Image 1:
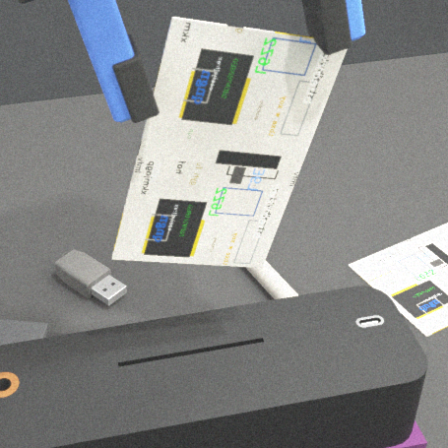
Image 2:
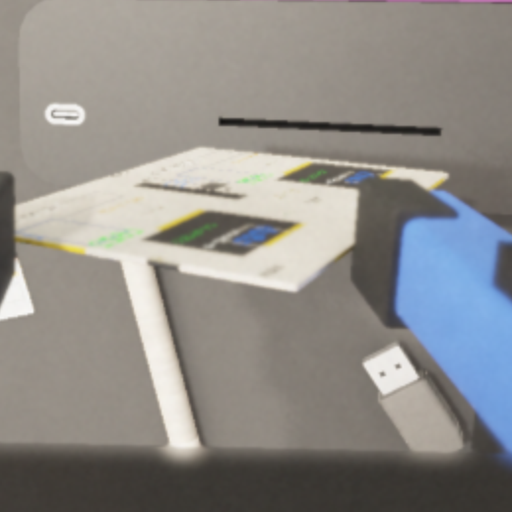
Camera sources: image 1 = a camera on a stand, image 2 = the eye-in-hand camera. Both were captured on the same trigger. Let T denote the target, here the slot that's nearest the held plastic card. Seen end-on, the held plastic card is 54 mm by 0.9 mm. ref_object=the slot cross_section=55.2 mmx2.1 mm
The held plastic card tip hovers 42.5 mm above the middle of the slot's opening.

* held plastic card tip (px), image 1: [188, 263]
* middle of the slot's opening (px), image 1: [191, 352]
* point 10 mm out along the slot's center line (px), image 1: [191, 333]
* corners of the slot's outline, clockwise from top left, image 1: [118, 362], [261, 337], [263, 341], [119, 366]
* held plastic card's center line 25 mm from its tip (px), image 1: [207, 204]
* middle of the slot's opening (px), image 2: [326, 126]
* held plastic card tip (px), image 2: [316, 161]
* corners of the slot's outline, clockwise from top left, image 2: [219, 117], [440, 127], [439, 136], [219, 125]
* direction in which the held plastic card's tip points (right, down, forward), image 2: [0.51, -0.23, 0.83]
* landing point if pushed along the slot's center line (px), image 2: [325, 133]
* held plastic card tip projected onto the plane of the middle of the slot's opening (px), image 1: [190, 348]

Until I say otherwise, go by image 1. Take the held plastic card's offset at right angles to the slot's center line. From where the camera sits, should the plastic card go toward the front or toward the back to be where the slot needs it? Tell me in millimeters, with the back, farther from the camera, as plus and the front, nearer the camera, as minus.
-1.7 mm

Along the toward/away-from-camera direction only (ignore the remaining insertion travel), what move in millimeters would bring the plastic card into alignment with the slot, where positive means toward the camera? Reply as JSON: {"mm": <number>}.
{"mm": 1.7}

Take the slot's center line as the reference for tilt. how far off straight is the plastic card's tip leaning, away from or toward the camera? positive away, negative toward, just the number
-3°

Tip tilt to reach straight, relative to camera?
3° away from the camera.

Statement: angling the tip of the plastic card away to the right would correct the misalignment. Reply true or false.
true
